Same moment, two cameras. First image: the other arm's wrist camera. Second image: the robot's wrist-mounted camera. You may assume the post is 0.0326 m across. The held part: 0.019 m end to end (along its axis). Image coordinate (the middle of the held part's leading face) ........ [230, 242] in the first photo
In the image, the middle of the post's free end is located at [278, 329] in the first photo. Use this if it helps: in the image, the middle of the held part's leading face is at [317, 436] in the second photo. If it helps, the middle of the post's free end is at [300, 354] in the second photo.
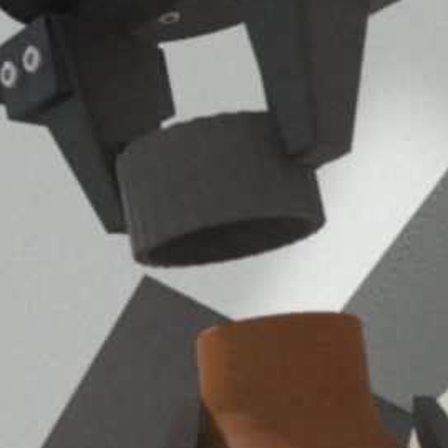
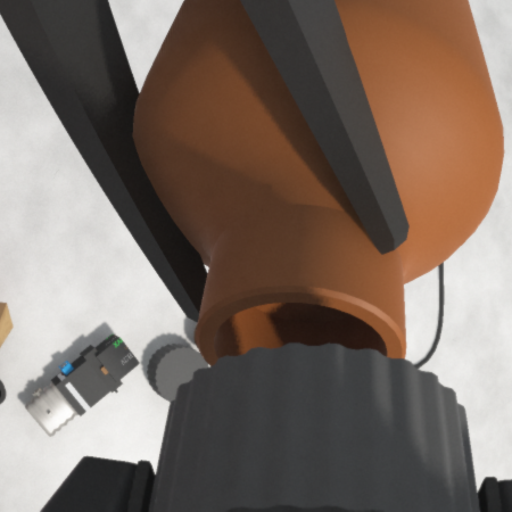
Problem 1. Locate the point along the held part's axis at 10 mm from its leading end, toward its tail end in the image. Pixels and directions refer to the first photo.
[220, 193]
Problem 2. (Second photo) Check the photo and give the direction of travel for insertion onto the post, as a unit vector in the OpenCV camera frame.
[0.01, -0.68, 0.73]
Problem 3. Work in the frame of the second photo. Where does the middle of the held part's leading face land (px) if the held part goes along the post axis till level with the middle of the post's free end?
[323, 326]
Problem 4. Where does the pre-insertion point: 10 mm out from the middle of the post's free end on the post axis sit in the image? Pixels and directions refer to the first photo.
[272, 280]
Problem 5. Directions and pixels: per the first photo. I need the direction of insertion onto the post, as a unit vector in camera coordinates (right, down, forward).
[0.10, 0.97, -0.21]
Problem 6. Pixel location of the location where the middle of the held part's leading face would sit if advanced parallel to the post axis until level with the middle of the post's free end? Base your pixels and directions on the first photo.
[239, 330]
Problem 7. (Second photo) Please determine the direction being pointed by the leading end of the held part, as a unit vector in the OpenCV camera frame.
[-0.01, -0.59, 0.81]
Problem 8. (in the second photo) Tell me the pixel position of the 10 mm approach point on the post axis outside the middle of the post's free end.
[295, 411]
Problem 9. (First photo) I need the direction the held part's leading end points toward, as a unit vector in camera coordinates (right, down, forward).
[0.19, 0.97, -0.13]
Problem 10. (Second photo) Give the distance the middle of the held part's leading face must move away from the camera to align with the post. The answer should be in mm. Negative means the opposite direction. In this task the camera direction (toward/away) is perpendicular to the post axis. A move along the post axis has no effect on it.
8.0
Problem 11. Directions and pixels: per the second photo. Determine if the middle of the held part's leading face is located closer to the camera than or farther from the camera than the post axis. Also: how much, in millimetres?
8.0 mm closer
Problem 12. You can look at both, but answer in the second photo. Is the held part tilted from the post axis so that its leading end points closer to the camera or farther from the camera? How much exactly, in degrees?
7° farther
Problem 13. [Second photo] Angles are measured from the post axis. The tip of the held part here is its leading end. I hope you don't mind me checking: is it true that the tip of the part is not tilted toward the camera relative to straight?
Yes
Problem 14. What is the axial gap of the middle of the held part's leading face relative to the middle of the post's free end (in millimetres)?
17.5
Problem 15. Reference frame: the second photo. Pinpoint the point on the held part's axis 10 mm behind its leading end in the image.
[315, 505]
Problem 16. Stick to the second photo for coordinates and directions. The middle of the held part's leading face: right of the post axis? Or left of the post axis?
right
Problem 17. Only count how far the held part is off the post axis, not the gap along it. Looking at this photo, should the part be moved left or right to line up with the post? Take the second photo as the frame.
It should be moved left.
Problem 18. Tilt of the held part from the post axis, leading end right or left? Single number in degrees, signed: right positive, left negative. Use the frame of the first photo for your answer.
5
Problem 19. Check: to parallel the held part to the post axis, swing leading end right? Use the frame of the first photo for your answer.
no
